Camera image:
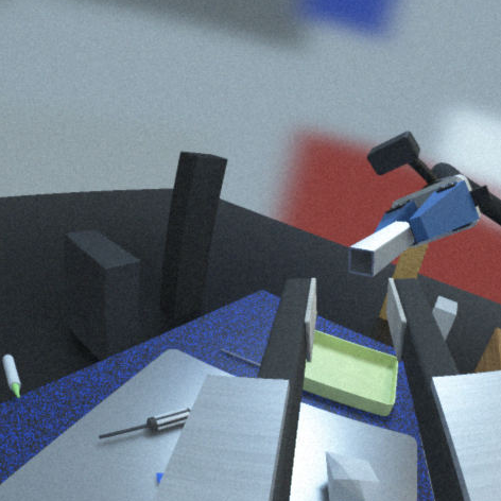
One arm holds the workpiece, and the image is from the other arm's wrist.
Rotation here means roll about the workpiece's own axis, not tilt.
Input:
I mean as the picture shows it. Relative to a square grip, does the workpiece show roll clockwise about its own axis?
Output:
yes
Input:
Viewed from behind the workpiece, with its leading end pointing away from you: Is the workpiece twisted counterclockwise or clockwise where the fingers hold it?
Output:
counterclockwise
